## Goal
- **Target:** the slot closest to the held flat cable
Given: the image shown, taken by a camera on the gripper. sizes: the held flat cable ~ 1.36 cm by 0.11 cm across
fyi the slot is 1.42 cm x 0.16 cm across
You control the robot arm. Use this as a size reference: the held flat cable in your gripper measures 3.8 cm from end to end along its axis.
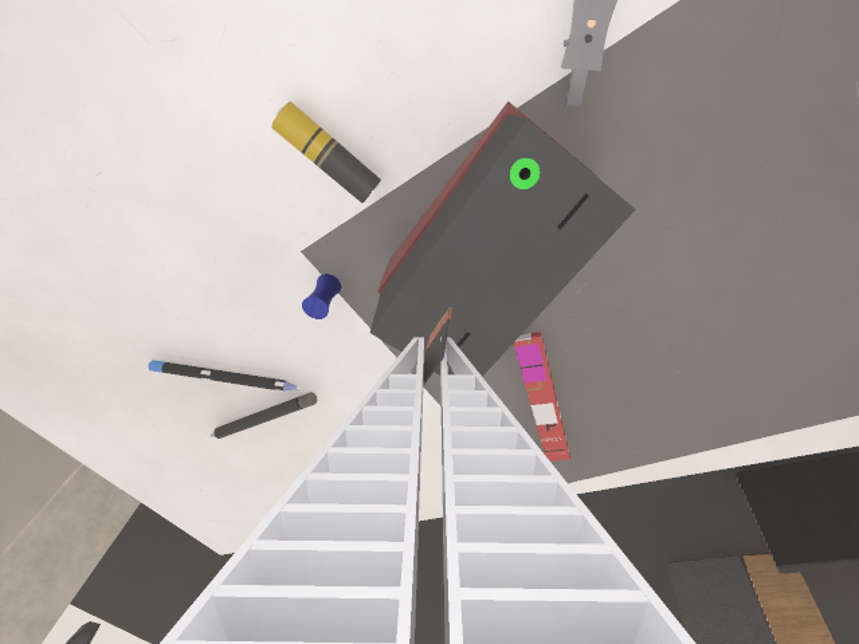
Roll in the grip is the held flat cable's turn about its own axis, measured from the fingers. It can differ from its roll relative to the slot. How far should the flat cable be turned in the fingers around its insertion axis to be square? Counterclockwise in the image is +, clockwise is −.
31°
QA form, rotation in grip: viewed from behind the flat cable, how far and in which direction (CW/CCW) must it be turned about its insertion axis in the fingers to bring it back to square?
31° CCW
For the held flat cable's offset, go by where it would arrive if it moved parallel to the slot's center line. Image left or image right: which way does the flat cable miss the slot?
Image left
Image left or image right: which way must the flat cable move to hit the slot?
Image right
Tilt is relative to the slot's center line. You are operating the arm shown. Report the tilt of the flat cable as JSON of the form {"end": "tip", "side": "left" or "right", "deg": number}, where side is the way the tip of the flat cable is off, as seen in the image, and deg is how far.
{"end": "tip", "side": "right", "deg": 5}
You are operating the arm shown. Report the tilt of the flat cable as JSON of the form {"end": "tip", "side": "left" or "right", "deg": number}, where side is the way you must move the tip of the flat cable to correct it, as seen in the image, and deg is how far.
{"end": "tip", "side": "left", "deg": 5}
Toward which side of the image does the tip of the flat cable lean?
Right
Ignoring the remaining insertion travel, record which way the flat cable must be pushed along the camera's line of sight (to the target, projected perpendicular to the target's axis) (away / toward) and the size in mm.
Away, 14.6 mm
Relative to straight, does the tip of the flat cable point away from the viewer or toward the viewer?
away
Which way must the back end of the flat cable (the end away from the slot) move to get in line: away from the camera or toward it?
Away from the camera
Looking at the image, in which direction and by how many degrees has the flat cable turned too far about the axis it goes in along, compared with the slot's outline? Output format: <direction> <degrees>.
counterclockwise 4
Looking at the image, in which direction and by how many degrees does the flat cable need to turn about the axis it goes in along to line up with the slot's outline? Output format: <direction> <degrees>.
clockwise 4
